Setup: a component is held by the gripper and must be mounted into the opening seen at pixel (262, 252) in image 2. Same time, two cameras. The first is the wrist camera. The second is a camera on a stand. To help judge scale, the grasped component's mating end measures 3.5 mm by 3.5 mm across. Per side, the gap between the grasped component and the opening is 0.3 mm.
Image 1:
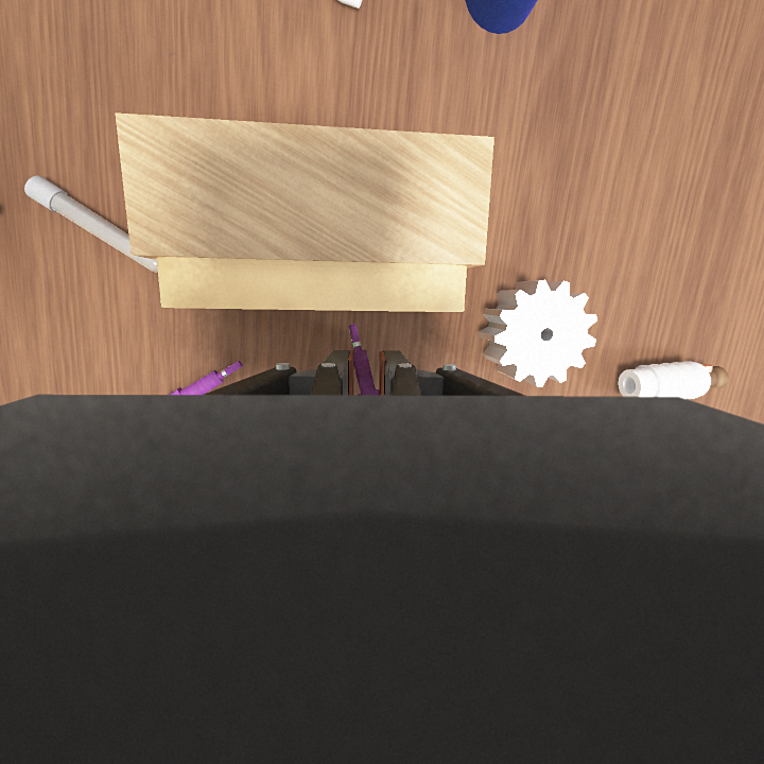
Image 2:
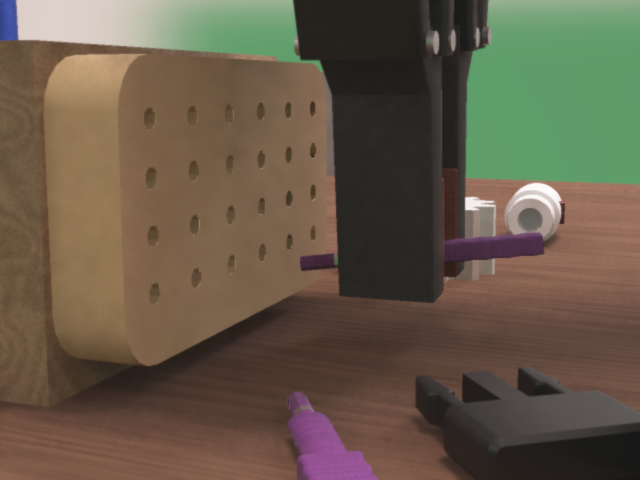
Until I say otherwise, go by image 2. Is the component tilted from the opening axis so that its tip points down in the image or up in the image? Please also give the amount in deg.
Down, 8°
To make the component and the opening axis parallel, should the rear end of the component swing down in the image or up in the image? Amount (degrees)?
Down, 8°
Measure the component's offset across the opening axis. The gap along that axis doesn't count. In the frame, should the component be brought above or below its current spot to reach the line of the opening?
Above
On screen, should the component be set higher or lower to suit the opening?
higher
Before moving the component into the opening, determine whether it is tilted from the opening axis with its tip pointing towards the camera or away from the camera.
Towards
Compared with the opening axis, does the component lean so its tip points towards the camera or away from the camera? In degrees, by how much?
Towards, 12°
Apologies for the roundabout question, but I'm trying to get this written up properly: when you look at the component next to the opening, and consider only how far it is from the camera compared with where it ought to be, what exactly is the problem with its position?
It's too far from the camera
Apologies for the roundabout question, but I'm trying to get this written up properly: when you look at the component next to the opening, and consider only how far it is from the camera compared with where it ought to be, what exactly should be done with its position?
Move it closer to the camera
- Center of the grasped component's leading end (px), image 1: [352, 324]
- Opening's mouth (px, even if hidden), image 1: [343, 306]
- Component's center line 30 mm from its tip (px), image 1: [366, 386]
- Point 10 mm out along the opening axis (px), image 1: [343, 328]
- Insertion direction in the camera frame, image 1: [0.02, -0.98, -0.21]
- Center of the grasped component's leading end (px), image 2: [301, 263]
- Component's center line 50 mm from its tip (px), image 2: [511, 245]
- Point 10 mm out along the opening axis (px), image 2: [301, 255]
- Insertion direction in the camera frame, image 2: [-0.94, -0.05, 0.35]
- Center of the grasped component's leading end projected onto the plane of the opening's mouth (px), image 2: [269, 261]
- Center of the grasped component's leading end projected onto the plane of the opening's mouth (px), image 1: [352, 306]
